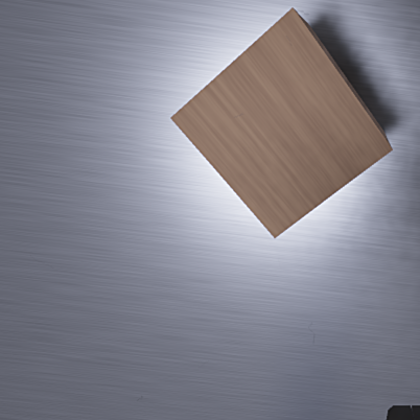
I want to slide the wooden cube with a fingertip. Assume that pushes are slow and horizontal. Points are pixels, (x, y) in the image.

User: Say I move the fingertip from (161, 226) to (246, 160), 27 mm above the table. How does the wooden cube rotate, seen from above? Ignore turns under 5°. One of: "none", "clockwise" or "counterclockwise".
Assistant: none
